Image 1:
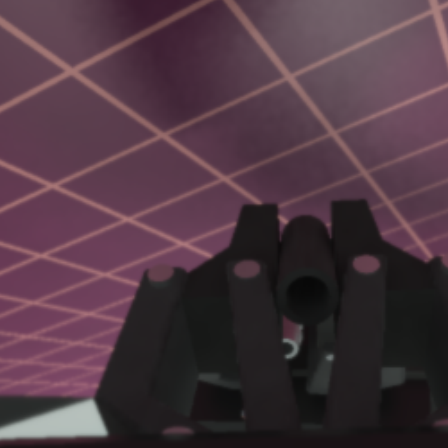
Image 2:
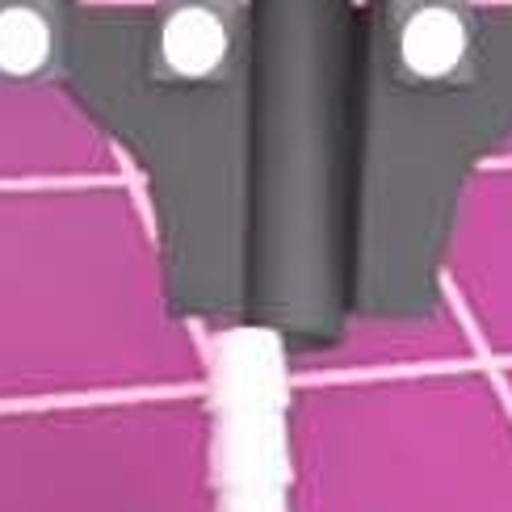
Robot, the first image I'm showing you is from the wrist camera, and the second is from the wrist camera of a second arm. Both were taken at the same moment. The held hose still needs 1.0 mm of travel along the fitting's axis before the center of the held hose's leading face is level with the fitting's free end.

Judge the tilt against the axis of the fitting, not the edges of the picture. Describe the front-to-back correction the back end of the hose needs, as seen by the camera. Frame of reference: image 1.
Leaning away from the camera
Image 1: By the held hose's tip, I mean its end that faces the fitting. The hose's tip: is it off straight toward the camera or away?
Away, by 9°.
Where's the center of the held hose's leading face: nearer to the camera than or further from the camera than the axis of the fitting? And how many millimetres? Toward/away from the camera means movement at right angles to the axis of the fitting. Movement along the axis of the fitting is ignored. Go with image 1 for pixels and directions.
Nearer, 29.8 mm
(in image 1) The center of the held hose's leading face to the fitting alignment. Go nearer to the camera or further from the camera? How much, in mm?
Further, 29.8 mm
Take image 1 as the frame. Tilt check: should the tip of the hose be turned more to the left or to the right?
right
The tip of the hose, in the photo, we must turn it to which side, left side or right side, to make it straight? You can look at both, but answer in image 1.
right
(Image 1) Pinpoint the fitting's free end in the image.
[286, 348]
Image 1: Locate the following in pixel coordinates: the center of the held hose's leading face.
[305, 238]
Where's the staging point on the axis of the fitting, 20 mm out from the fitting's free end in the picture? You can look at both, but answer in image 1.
[280, 400]
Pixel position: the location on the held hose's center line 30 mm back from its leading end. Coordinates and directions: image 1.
[307, 286]
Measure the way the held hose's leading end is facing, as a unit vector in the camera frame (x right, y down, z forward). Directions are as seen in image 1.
[0.03, -0.42, 0.91]
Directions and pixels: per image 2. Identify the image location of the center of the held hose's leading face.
[294, 343]
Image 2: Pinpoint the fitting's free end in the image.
[244, 334]
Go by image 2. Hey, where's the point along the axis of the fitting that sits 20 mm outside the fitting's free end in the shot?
[235, 70]
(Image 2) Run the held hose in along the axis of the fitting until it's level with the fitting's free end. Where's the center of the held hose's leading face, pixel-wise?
[294, 353]
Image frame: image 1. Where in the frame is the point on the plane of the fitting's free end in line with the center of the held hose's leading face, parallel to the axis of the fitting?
[305, 236]
